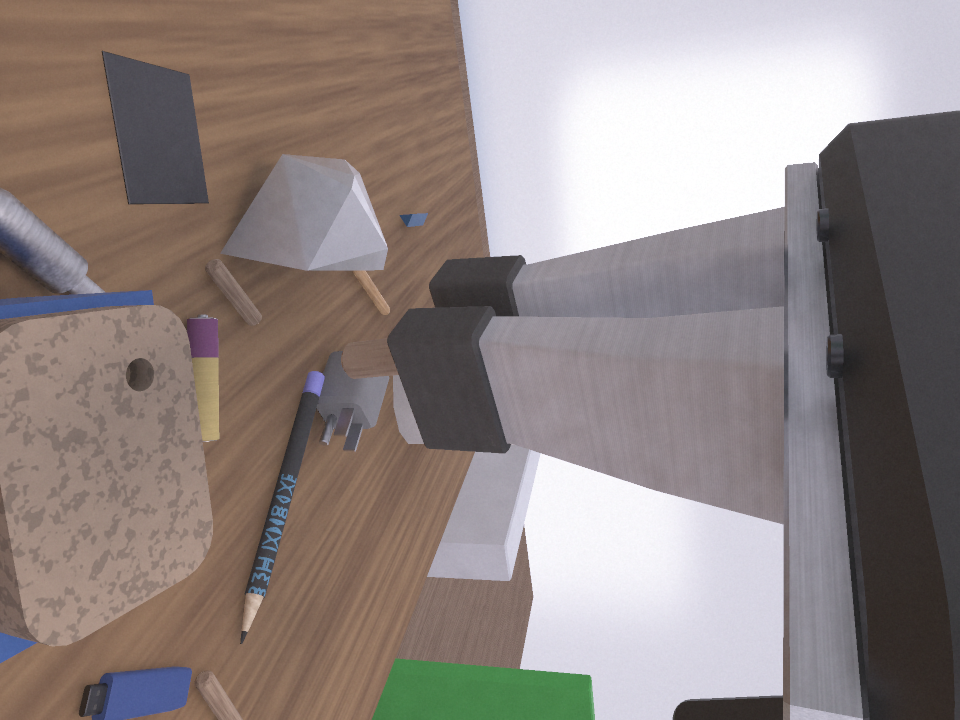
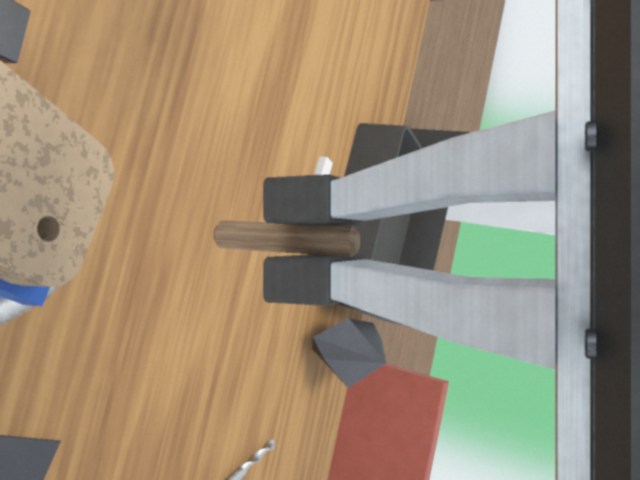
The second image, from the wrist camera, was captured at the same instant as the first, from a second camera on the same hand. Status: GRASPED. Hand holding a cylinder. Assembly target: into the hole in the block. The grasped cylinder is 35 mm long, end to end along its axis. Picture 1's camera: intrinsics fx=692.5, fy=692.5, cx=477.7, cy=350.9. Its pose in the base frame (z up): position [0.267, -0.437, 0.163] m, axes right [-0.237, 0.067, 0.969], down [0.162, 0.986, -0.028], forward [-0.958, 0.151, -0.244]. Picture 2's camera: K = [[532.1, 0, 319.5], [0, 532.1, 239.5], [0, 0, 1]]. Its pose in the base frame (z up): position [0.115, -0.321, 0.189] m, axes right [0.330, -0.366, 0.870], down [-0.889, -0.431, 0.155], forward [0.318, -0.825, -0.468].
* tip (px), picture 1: [348, 361]
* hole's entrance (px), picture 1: [140, 374]
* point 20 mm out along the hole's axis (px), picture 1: [209, 376]
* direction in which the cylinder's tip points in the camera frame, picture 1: [-0.91, 0.09, 0.40]
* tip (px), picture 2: [218, 234]
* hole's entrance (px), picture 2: [48, 228]
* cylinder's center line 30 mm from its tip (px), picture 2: [335, 240]
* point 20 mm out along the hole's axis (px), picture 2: [102, 228]
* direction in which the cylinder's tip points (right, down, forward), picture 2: [-0.94, -0.05, 0.34]
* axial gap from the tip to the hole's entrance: 54.6 mm
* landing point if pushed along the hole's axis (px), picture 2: [57, 235]
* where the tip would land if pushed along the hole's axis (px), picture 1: [139, 359]

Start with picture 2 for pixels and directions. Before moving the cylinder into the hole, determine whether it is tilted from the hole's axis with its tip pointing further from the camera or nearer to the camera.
nearer

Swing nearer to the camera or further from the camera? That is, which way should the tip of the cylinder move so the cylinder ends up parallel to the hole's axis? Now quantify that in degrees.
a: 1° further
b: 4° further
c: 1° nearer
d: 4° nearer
b

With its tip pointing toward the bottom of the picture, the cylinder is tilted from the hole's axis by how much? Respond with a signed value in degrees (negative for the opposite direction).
-3

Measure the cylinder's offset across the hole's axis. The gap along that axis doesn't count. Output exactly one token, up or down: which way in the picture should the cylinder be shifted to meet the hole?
up

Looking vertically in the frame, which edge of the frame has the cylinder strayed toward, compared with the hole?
The bottom edge

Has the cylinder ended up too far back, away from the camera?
Yes
